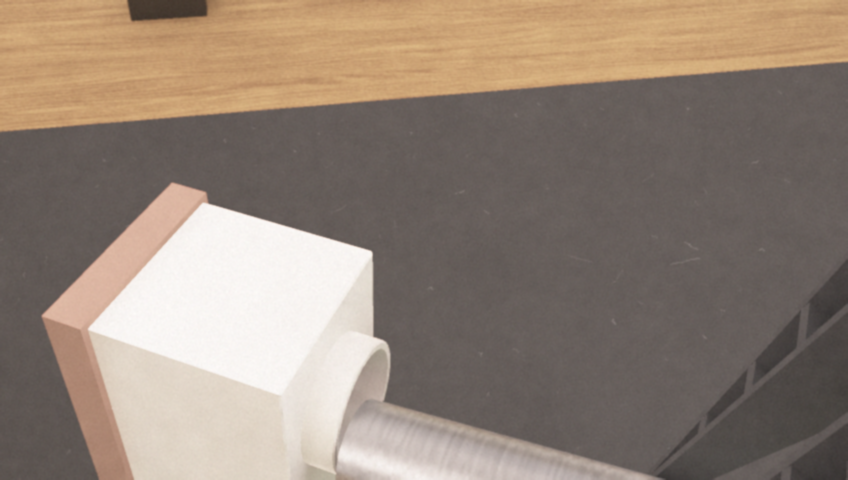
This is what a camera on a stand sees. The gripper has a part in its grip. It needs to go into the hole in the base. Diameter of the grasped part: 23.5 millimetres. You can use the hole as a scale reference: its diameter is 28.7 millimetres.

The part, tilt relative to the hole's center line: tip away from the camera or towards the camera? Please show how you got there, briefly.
If it were straight, the part would be seen about 75° from end-on
It's seen about 71° from end-on
Its rear end leans 75 - 71 = 4° towards the camera, so its tip points away from the camera
Final answer: away
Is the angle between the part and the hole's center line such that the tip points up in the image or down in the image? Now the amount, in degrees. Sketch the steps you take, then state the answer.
Tip at x=358, y=449
20 mm back along its center line: x=440, y=473
If it were straight, that would be at x=440, y=477
The difference has a component of 4.3 px up in the image
At about 4.62 px/mm, that's 4.3 / 4.62 = 0.9 mm
Its rear end leans asin(0.9 / 20) = 3° that way, so its tip points down in the image
Final answer: 3° down
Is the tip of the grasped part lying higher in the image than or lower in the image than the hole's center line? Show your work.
Tip at x=358, y=449, hole at x=363, y=407
Gap along the axis ≈ 2.6 mm
Pushed straight in, it lands at x=348, y=445
Its miss has a component of 40.6 px down in the image
Scale that way ≈ 4.42 px/mm
Offset = 40.6 / 4.42 = 9.2 mm
Final answer: lower
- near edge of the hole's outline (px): x=348, y=400
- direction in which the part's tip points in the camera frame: [-0.93, -0.20, 0.32]
